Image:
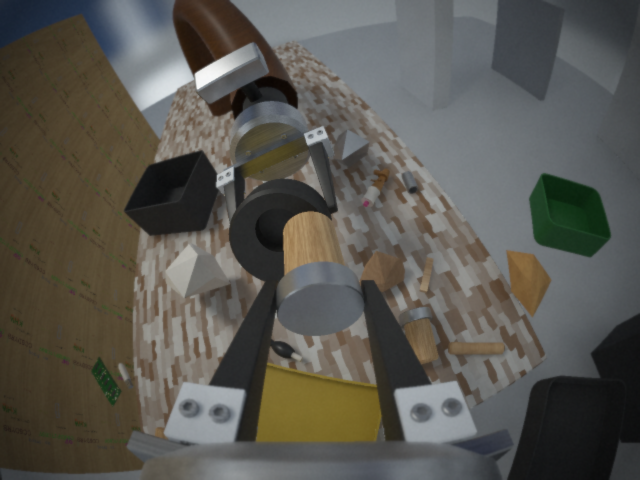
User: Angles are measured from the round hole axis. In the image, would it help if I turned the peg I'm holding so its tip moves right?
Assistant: Yes

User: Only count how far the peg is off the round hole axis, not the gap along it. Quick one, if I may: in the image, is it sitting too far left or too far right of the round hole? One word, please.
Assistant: right

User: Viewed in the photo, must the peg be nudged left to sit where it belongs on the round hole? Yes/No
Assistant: Yes

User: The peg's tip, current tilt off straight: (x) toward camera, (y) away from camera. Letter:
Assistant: x

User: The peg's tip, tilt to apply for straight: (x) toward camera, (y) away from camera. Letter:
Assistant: y

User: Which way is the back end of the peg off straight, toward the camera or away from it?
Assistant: Away from the camera, by 12°.

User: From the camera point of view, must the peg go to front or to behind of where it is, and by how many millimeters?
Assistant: To behind, 8.7 mm
